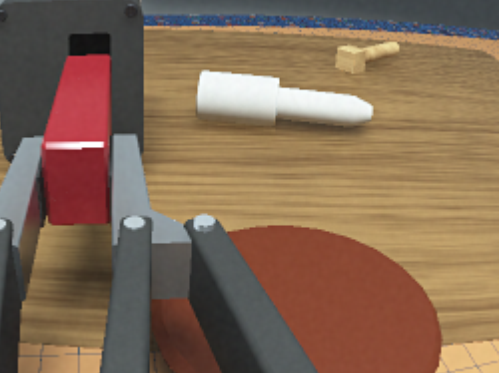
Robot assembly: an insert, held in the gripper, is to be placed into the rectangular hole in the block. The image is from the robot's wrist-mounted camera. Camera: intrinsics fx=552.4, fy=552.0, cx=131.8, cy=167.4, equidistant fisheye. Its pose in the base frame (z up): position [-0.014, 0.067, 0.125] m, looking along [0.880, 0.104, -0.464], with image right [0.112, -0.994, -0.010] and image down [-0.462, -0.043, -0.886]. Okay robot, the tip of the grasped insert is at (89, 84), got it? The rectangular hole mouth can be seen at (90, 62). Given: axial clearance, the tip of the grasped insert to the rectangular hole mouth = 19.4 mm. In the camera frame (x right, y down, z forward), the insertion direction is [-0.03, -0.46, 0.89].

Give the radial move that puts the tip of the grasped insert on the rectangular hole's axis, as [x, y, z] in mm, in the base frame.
[-0.1, 0.4, 4.0]

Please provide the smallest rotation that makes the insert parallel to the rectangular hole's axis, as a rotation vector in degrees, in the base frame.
[0, 0, 0]

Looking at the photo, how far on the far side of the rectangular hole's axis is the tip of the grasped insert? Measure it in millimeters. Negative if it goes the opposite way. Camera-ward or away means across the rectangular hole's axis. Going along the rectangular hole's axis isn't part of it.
4

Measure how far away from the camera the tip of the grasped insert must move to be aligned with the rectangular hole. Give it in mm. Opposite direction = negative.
-4

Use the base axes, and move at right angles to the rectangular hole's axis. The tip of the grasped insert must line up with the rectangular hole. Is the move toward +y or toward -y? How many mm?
0 mm

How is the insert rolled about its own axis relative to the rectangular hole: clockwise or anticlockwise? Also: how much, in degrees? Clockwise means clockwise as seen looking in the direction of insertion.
0.0°
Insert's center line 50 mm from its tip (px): (83, 133)
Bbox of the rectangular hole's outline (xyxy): [68, 32, 112, 90]
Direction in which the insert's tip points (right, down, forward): [-0.03, -0.46, 0.89]
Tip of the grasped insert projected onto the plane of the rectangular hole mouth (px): (91, 70)
